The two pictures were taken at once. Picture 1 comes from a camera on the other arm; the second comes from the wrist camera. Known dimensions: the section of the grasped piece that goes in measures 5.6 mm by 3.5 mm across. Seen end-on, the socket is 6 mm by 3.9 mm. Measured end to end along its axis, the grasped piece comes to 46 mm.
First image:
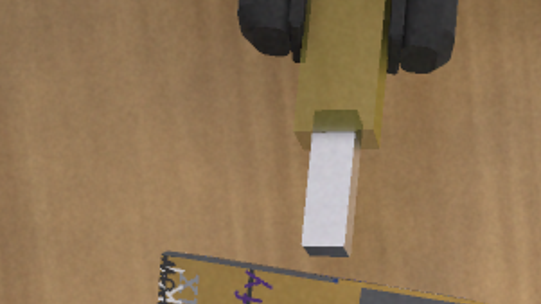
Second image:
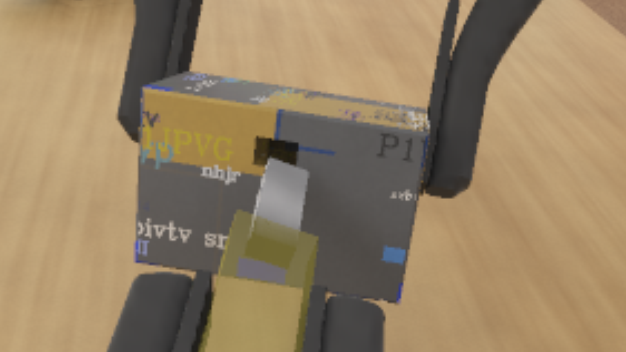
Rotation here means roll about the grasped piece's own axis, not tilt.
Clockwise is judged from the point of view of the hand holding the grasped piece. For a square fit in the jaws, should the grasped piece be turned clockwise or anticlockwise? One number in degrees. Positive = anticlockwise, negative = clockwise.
14
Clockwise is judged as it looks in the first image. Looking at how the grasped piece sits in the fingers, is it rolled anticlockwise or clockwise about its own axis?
anticlockwise
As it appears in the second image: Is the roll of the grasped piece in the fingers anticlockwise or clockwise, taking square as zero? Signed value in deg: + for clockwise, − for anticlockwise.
14
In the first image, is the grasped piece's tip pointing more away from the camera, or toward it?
toward
